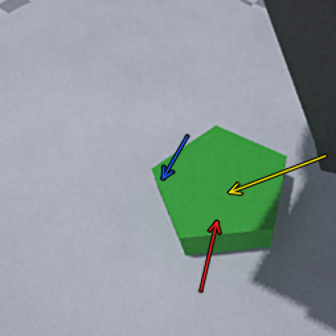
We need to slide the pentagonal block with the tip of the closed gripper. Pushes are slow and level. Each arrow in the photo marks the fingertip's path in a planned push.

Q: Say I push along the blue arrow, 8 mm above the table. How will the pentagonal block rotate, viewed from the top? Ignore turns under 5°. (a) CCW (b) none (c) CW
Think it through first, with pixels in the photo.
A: The push goes from (187, 136) to (163, 178).
In the photo, it goes mostly down.
The center of mass is at (222, 191).
The push's line passes left of the center of mass.
Pushing down, left of the center of mass, turns it counterclockwise.
Answer: a
